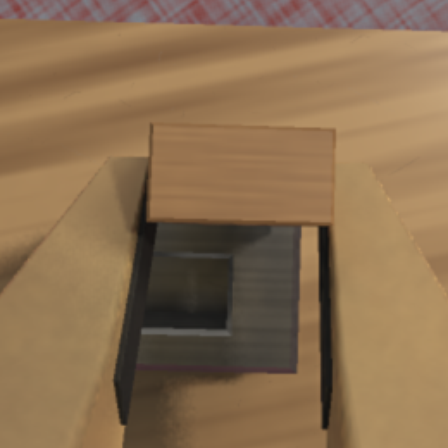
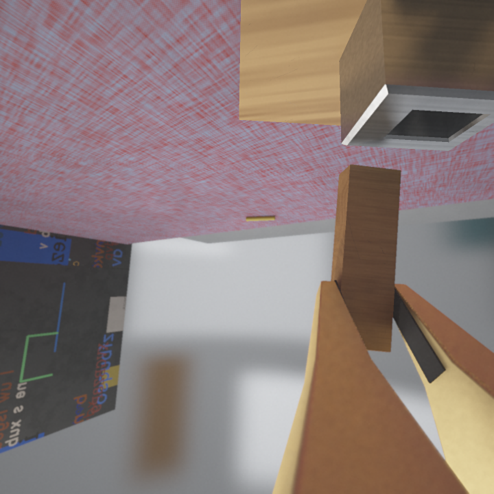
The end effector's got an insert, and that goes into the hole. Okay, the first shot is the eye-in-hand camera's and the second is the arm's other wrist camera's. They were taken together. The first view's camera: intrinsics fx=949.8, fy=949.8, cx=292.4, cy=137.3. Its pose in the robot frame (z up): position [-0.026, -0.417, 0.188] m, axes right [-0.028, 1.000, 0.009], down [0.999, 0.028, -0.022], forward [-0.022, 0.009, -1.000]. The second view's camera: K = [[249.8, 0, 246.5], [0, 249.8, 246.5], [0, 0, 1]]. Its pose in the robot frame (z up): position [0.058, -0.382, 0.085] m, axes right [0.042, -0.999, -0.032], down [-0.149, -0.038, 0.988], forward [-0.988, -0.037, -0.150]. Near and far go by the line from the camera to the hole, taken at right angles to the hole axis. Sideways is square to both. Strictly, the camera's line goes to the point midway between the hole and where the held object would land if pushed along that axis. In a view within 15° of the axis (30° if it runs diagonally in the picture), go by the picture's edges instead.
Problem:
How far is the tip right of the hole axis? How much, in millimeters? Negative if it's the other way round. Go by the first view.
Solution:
10.5
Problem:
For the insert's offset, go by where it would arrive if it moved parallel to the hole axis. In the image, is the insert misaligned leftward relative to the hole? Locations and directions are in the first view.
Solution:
No
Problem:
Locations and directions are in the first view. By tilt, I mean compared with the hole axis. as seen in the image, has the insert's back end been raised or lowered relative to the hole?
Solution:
it's been raised.
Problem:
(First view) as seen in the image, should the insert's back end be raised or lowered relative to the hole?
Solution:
it should be lowered.
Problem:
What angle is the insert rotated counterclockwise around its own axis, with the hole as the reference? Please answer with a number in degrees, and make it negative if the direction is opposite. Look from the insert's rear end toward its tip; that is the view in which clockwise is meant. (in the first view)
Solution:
0.0
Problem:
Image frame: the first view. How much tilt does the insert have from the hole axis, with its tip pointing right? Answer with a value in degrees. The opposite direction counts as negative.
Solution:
-4.0
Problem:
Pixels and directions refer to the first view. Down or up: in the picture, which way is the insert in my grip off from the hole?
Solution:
up
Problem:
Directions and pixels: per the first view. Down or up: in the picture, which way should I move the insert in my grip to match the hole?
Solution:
down
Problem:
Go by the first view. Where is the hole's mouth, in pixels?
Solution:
[166, 293]
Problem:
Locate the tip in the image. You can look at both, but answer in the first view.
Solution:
[231, 195]
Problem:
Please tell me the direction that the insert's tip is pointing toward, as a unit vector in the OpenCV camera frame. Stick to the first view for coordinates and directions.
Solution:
[-0.08, 0.09, 0.99]
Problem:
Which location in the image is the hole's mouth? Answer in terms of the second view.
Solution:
[432, 127]
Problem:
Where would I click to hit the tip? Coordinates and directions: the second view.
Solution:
[368, 171]
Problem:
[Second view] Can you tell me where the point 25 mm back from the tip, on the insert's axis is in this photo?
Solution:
[363, 245]
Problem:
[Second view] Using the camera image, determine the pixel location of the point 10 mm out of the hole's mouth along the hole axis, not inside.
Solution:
[435, 160]
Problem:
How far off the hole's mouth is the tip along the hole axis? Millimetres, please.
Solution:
6.3 mm
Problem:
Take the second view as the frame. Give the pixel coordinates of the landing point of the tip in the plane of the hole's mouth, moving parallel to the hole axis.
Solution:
[367, 154]
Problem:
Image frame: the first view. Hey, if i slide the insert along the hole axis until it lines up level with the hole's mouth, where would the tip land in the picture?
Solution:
[234, 193]
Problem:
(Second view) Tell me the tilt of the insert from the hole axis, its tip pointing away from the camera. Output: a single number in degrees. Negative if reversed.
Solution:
-1.2
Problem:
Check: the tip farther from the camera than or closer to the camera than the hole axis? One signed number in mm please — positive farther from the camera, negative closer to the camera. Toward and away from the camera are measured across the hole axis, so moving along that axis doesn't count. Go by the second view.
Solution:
7.2
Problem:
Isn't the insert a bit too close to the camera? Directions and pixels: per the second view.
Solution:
No
